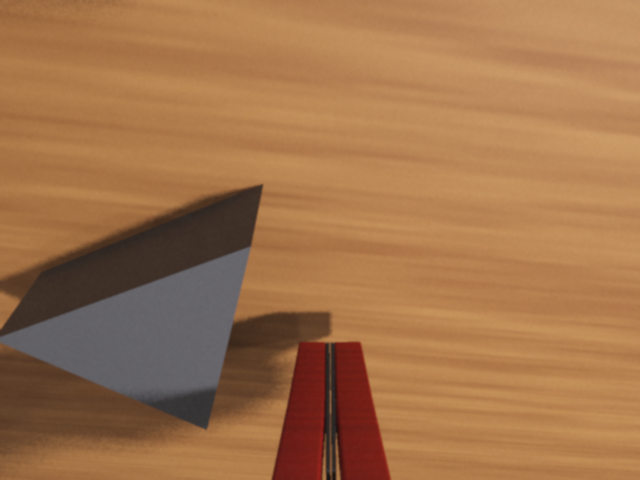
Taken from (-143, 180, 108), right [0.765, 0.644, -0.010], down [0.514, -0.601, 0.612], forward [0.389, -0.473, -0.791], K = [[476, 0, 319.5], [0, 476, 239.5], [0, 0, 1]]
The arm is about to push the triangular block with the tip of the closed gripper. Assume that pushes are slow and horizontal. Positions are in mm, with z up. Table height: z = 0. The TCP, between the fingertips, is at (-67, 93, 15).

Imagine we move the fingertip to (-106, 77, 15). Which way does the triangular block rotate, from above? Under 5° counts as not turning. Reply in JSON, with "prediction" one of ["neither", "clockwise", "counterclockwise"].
{"prediction": "neither"}
